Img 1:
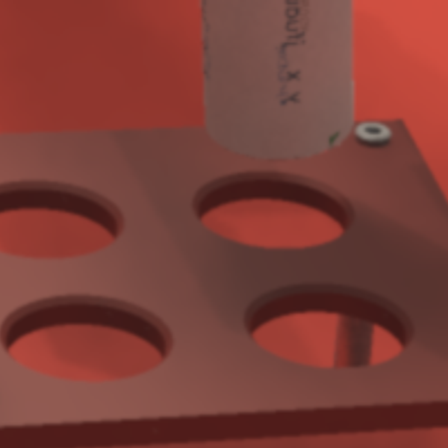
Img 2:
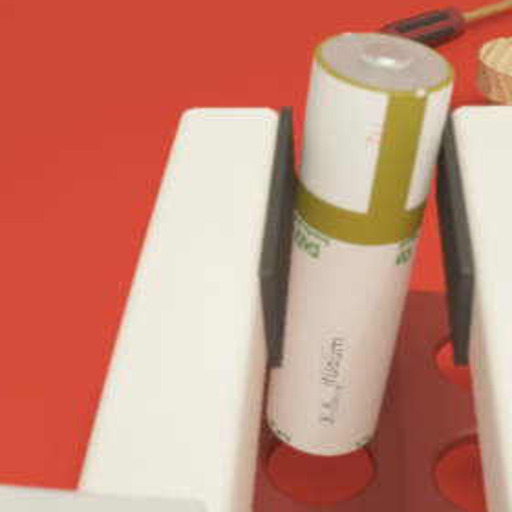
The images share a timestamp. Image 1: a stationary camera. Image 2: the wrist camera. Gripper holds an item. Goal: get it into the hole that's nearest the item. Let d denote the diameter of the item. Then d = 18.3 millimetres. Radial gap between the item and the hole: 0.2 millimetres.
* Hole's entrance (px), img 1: (273, 208)
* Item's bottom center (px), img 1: (279, 123)
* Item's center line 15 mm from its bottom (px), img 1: (277, 16)
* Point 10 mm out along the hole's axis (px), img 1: (279, 137)
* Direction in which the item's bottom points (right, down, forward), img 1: [-0.01, 0.80, 0.61]
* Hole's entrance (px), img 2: (320, 458)
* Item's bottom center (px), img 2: (321, 415)
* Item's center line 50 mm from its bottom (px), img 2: (367, 159)
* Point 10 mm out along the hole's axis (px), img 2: (321, 421)
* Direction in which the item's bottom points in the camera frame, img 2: [-0.15, 0.89, 0.42]
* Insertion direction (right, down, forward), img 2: [-0.05, 0.88, 0.46]
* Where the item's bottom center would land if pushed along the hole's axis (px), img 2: (320, 459)
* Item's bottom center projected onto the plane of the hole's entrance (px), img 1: (273, 208)

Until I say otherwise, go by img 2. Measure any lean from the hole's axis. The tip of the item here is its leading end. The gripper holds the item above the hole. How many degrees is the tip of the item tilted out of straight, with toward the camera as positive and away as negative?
+2.2°

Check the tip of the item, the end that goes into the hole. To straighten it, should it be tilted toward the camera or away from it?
Away from it

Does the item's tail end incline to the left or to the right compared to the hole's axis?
Right

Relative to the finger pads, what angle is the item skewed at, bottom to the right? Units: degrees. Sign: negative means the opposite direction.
-9.1
